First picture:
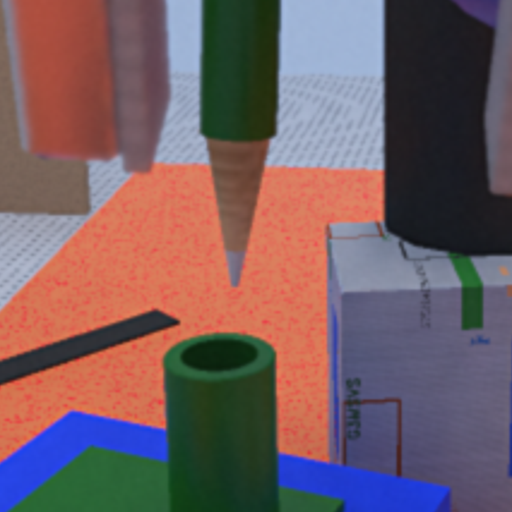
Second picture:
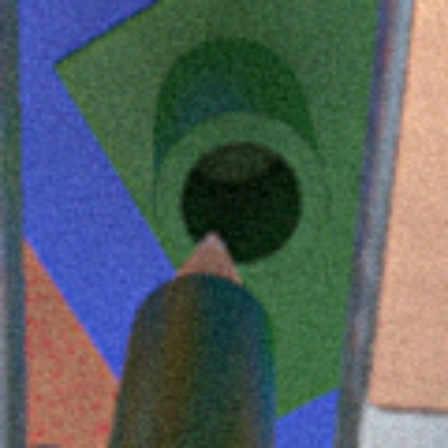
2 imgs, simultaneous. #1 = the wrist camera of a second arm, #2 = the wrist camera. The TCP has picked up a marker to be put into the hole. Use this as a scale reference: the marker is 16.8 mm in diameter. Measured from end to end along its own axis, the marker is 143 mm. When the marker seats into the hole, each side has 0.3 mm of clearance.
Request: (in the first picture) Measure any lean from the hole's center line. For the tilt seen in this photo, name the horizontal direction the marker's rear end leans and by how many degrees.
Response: Right, 2.9°

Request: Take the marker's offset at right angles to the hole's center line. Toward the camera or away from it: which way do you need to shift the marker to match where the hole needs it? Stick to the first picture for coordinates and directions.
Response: Toward

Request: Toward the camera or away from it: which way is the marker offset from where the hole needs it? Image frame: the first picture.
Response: Away

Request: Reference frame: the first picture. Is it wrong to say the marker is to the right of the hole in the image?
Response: No

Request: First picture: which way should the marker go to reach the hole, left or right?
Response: left

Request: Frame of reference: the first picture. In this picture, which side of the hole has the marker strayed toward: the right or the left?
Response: It has strayed toward the right.
